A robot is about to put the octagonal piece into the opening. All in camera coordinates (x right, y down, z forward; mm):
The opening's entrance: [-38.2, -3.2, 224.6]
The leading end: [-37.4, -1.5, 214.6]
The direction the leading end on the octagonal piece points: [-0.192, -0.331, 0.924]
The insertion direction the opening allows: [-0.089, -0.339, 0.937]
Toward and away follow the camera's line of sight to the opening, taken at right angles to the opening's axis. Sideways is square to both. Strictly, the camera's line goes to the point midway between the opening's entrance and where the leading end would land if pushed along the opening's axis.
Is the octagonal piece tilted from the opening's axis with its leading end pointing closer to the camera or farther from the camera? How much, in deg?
Farther, 2°
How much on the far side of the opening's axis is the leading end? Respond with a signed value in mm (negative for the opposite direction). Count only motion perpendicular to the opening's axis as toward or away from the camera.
-2
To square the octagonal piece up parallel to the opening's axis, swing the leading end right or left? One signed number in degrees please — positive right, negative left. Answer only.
+6
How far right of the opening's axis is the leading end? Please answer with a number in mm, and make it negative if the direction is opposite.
-1
